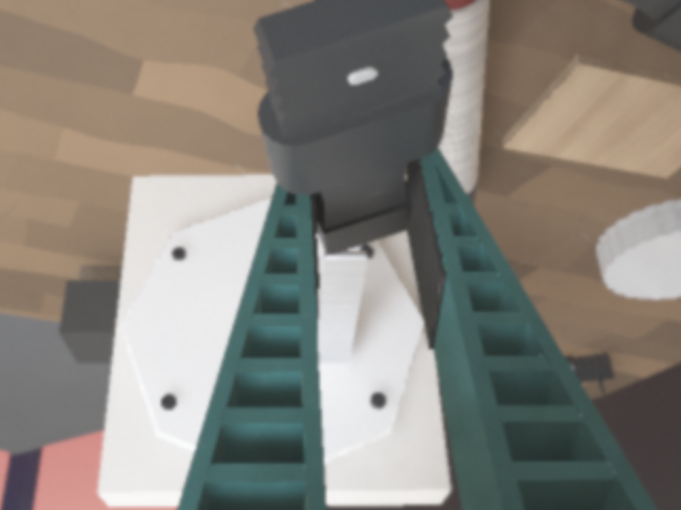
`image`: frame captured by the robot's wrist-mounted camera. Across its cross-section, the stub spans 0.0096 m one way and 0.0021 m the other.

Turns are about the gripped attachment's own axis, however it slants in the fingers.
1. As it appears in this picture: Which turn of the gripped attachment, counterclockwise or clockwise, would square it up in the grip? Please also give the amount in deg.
Clockwise, 17°
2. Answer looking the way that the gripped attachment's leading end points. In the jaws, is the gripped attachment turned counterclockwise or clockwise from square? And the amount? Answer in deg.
Counterclockwise, 17°
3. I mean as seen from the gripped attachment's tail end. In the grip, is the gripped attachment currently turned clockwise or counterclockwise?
Counterclockwise
